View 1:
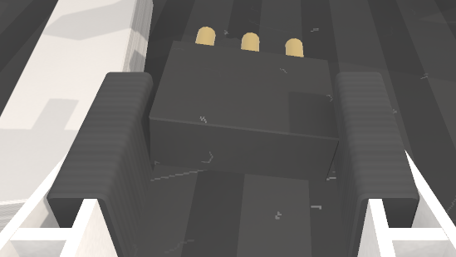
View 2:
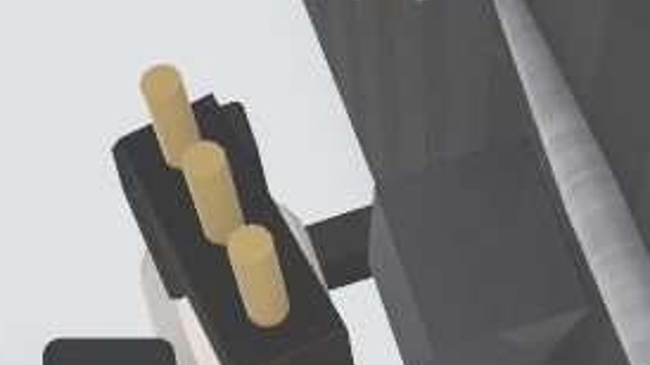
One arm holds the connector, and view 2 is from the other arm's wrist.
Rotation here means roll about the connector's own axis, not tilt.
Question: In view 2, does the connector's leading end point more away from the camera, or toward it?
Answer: Toward
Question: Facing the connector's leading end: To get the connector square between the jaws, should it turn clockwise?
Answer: Yes
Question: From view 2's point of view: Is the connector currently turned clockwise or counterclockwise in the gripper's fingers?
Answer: Counterclockwise
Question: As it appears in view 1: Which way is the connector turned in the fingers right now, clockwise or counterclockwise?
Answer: Clockwise
